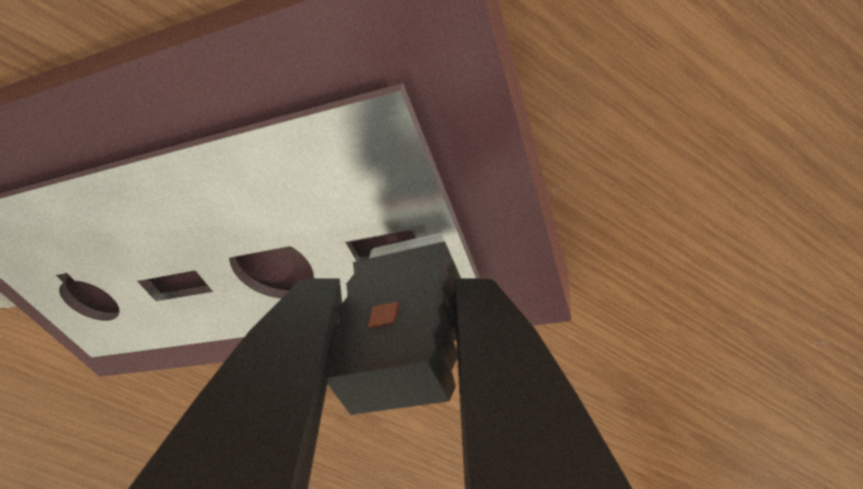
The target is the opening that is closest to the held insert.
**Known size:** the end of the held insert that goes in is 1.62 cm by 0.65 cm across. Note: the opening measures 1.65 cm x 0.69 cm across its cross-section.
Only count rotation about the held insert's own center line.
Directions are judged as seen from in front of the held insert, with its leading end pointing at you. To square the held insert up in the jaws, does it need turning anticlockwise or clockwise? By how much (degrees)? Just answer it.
anticlockwise, 20 degrees
